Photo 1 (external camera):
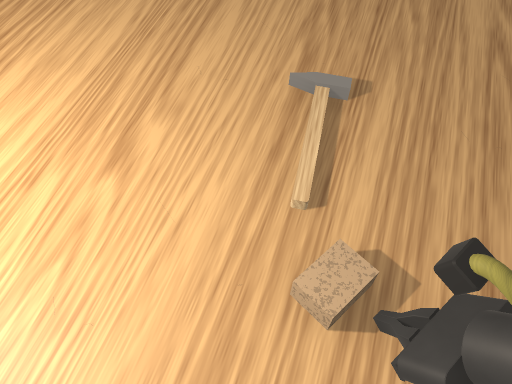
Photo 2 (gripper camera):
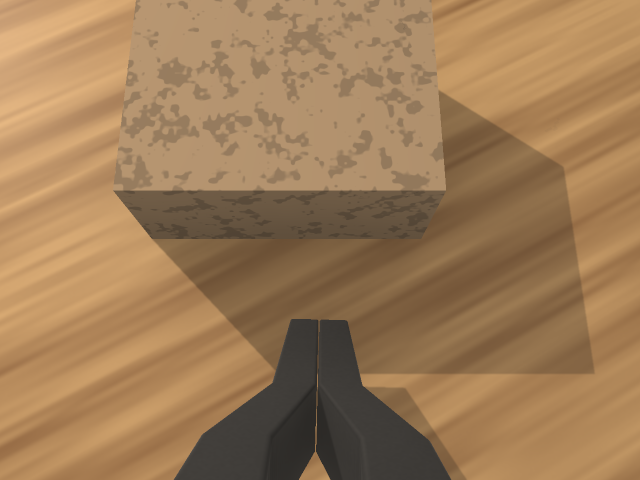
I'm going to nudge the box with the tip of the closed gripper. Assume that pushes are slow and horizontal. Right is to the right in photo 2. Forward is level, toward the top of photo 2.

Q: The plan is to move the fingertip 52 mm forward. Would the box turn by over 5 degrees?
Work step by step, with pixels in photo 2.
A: The push goes from (318, 351) to (320, 146).
In photo 2, it goes mostly up.
The center of mass is at (285, 122). Projected to the push's height, it's at (287, 138).
The push's line passes right of the center of mass.
Pushing up, right of the center of mass, turns it counterclockwise.
Answer: Yes.

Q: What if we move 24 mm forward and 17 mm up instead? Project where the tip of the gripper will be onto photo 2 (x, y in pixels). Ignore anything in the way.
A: (318, 226)

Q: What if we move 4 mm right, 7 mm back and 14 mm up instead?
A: (338, 378)
